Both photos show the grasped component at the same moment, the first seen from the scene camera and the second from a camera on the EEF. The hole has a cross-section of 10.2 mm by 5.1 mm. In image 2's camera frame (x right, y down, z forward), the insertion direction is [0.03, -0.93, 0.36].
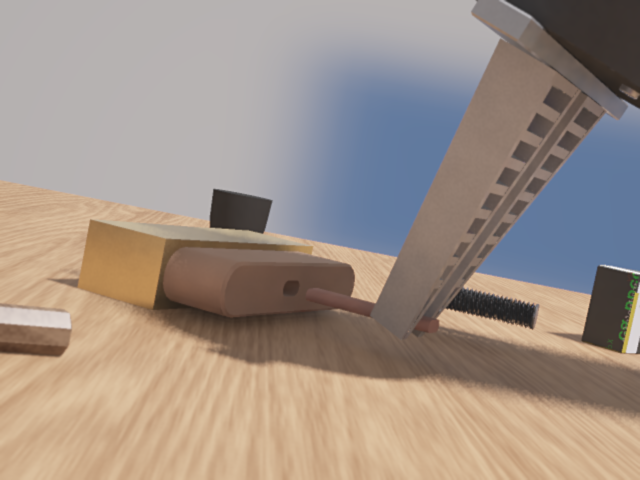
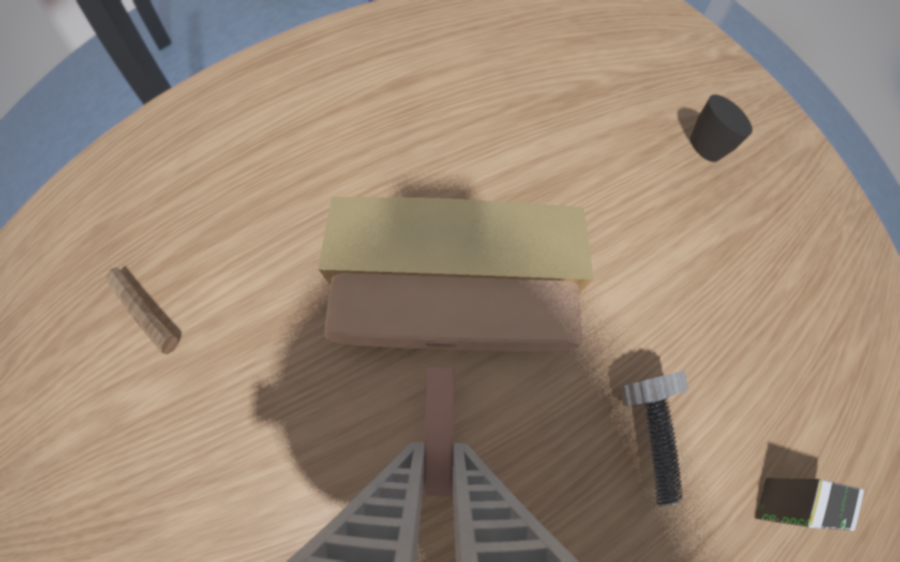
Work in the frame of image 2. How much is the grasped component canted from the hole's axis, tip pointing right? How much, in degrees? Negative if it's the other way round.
0
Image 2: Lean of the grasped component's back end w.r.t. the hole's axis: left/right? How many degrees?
0°
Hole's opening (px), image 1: (291, 288)
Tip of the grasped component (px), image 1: (312, 294)
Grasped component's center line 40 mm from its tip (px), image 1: (433, 326)
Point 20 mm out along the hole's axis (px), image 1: (348, 303)
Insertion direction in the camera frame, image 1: [-0.87, -0.20, 0.45]
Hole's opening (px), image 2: (441, 345)
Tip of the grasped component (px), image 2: (440, 368)
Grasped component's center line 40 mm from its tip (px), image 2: (437, 494)
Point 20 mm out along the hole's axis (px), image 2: (439, 407)
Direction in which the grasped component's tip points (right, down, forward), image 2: [0.02, -0.93, 0.36]
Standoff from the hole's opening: 7.6 mm
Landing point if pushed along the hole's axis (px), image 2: (441, 345)
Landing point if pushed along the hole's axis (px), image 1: (291, 288)
